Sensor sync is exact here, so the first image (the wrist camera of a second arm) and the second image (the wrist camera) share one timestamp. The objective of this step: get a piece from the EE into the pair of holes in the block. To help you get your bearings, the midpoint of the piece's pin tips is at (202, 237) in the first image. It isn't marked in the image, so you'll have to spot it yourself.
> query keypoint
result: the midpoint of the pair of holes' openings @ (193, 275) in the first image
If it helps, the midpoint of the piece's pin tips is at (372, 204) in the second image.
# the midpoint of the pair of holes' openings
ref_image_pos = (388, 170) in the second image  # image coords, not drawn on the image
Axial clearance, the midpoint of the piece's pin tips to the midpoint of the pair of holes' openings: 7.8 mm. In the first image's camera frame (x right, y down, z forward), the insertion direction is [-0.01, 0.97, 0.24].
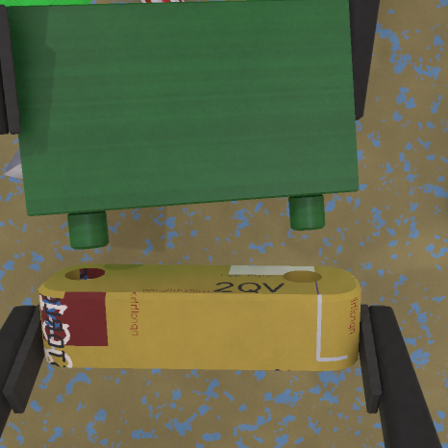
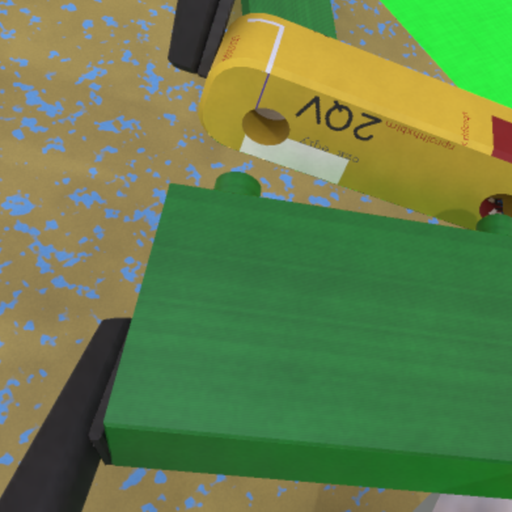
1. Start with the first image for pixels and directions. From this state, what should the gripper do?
Tilt the piece's rear end 3 deg right and 9 deg towards the camera, pivoting on its leading end. Twist it 10 deg clockwise, as seen from its rear end. Shift the piece 2.0 mm left and 2.2 mm towards the camera. Then slide it straight in.
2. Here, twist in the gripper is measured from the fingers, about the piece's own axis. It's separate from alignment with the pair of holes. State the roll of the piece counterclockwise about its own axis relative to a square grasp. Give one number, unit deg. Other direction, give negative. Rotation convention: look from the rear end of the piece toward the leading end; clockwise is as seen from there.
-16
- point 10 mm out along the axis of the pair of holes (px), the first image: (192, 230)
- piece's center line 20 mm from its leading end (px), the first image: (194, 145)
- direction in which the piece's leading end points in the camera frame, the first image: [0.07, 0.99, 0.09]
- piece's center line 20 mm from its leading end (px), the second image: (365, 300)
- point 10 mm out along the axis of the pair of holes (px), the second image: (385, 206)
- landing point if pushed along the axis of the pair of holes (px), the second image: (375, 176)
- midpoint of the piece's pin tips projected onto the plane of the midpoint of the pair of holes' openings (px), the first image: (202, 271)
